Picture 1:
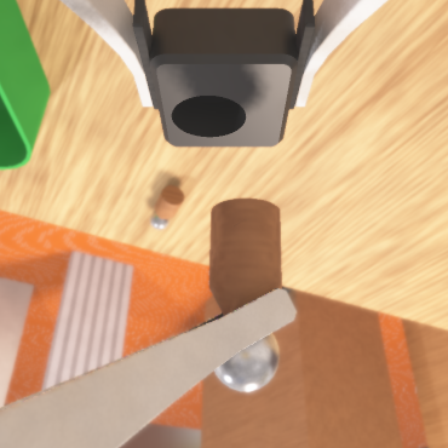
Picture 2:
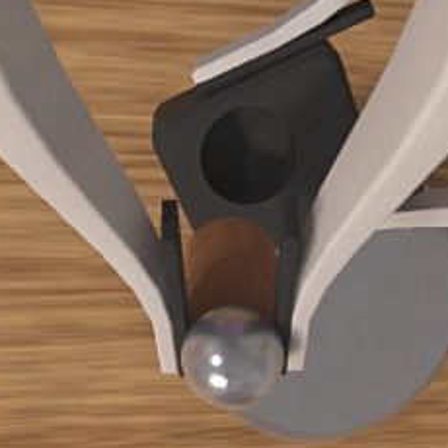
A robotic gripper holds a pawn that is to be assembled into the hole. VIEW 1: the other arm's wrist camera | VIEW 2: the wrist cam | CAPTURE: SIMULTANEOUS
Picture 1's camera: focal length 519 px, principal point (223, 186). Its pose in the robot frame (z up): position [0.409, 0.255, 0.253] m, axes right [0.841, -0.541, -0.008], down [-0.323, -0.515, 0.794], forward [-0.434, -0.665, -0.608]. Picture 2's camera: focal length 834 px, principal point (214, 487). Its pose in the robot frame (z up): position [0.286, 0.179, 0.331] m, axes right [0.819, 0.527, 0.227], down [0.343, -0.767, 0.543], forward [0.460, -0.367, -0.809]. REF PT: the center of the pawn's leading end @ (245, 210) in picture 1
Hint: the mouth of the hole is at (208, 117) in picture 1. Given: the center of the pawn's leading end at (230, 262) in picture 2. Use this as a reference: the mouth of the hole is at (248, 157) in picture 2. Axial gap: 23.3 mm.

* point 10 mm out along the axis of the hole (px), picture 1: (208, 149)
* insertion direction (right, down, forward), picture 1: [0.00, -0.90, 0.44]
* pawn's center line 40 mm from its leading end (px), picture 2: (232, 365)
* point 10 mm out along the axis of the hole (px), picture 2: (252, 172)
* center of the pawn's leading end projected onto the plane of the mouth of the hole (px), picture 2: (223, 218)
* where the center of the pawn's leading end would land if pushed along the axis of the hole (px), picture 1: (244, 137)
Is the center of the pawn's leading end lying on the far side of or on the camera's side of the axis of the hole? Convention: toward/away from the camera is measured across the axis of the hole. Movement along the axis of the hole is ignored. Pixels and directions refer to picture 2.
far side
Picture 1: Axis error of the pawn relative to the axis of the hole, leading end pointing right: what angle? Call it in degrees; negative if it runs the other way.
+1
